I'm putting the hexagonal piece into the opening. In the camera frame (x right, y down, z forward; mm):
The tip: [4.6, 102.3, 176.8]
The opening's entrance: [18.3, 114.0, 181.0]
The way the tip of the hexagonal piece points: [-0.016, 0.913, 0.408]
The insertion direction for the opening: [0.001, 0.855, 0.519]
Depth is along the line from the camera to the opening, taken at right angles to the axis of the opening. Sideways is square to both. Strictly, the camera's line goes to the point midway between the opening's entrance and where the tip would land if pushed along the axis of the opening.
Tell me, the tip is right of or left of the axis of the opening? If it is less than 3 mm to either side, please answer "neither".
left
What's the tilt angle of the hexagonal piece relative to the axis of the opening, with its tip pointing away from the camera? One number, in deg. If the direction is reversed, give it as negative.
-7
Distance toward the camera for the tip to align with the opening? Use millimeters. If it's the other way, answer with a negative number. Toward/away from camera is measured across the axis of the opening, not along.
0.8
